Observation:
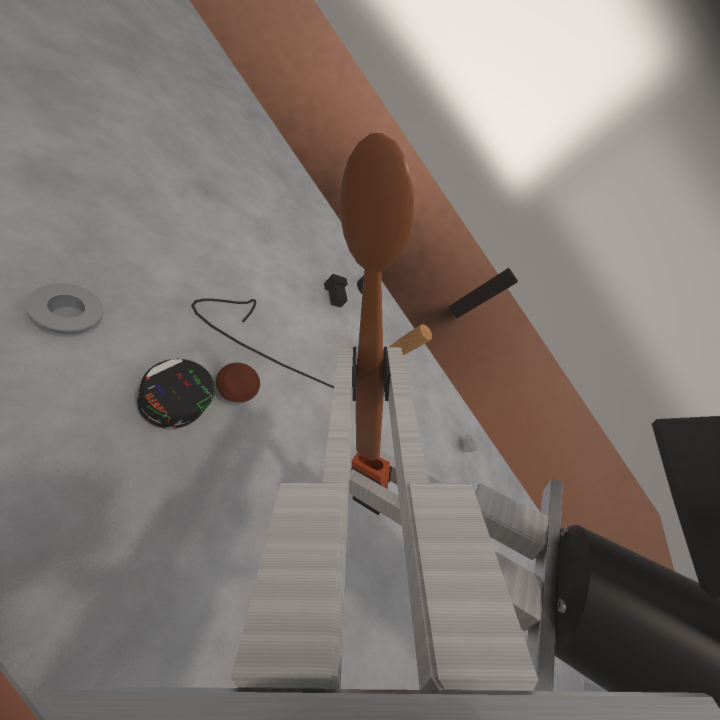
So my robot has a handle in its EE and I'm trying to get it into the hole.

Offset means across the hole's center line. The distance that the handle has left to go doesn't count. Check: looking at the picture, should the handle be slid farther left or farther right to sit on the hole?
Farther right
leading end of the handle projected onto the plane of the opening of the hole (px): (367, 460)
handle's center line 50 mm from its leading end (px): (369, 394)
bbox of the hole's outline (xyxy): [358, 453, 383, 470]
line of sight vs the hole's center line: 35.7°

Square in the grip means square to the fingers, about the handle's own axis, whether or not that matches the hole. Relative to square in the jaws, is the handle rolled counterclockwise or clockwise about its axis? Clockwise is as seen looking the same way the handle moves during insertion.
clockwise
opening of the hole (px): (370, 461)
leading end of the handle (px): (367, 456)
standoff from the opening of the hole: 4.1 mm
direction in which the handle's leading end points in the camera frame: [0.00, 0.82, 0.57]
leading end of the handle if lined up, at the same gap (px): (370, 457)

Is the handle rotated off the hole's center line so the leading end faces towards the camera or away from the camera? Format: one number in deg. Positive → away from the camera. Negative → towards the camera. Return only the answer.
-0.1
